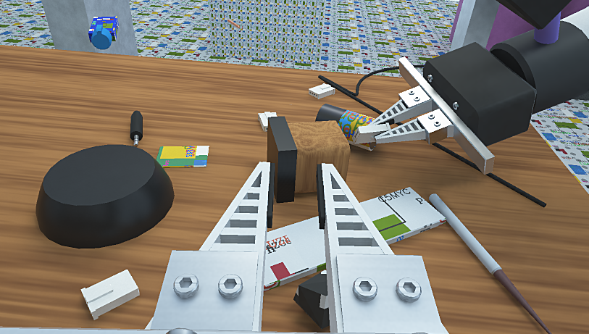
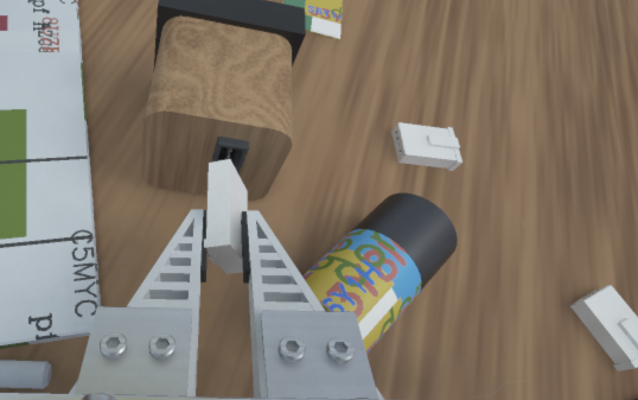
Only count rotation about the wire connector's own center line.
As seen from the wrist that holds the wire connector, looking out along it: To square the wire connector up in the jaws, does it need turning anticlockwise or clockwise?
clockwise

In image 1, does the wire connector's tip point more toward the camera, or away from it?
toward

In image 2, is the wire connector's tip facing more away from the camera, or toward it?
away
